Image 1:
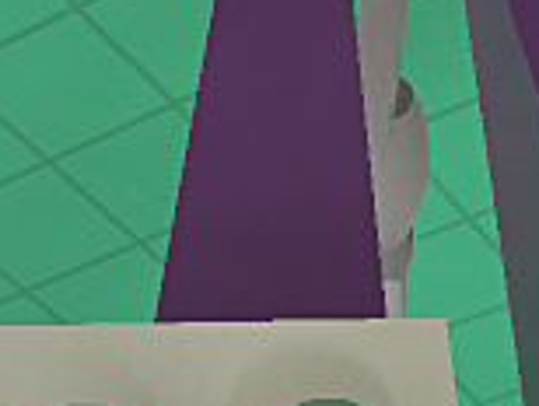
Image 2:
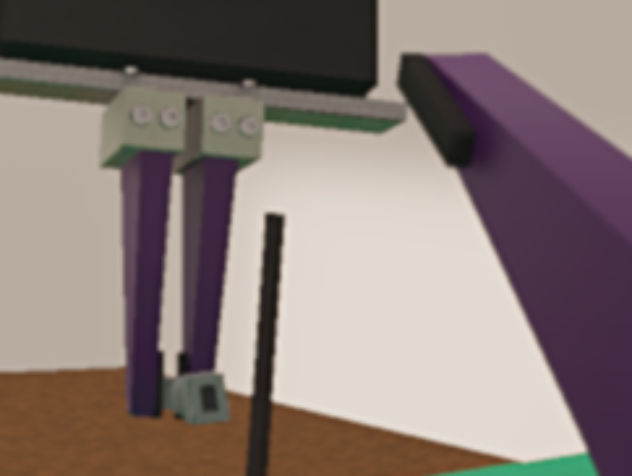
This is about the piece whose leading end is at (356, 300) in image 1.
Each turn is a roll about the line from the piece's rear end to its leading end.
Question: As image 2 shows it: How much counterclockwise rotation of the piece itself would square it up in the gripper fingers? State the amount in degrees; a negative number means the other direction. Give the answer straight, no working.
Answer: -11

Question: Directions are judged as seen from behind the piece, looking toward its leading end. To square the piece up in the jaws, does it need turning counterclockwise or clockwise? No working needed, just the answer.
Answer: Counterclockwise

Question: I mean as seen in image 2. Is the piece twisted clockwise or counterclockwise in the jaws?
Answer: Counterclockwise
